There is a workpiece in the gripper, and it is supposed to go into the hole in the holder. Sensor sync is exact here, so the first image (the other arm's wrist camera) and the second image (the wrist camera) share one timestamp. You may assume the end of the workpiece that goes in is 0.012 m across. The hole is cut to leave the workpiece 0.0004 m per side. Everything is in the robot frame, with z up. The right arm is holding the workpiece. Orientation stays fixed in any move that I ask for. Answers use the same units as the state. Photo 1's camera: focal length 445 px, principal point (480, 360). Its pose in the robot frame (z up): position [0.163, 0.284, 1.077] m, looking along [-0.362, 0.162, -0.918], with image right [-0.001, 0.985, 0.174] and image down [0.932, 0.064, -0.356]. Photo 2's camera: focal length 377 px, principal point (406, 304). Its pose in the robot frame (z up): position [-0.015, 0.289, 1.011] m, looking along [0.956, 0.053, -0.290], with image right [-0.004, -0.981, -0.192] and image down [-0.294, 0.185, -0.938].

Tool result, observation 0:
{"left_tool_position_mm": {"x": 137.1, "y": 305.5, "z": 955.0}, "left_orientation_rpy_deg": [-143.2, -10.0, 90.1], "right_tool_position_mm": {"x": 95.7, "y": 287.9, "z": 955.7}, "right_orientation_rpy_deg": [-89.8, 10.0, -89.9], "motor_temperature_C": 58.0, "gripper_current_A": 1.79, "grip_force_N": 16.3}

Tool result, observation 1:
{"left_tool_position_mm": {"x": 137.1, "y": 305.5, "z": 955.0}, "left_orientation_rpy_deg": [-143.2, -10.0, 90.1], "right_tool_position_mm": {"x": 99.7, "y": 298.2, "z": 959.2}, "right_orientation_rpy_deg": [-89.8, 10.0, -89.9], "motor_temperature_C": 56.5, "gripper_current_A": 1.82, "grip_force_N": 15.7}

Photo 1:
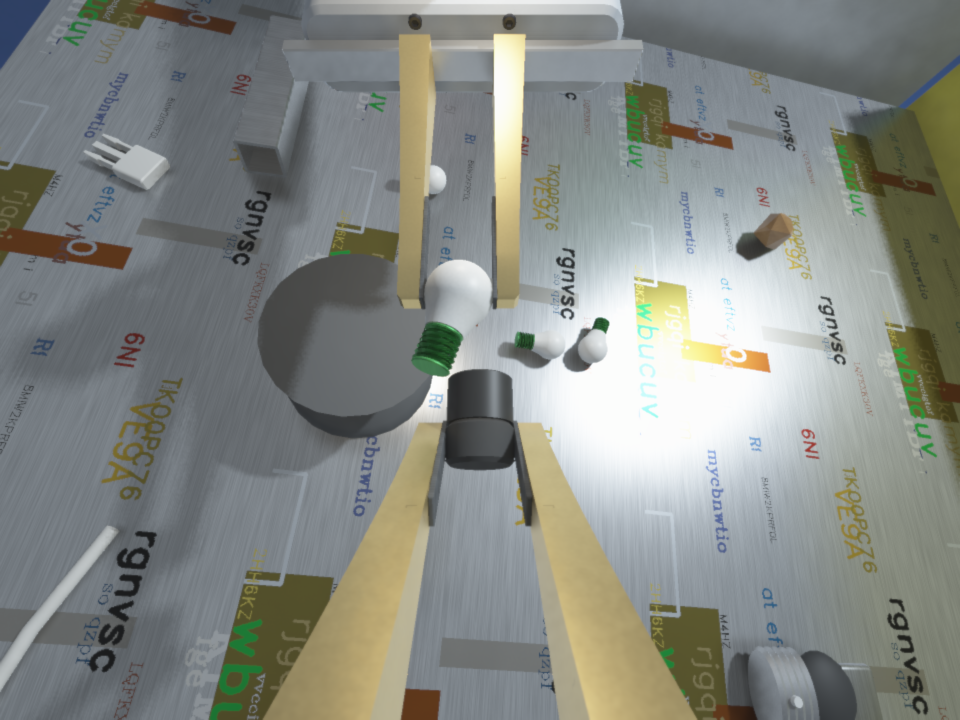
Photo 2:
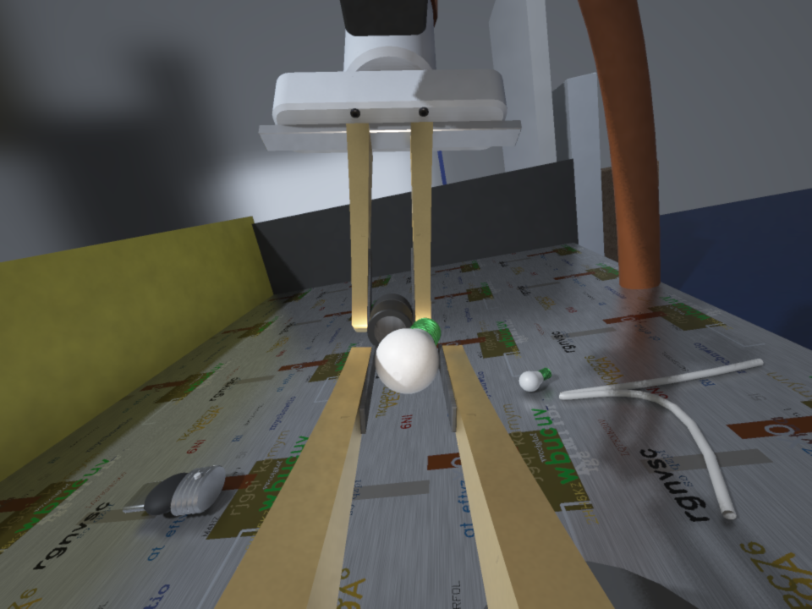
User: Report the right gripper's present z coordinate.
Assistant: 959.2 mm
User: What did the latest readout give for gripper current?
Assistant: 1.82 A
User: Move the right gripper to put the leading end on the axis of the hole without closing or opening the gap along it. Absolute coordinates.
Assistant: {"x": 99.7, "y": 312.3, "z": 960.7}
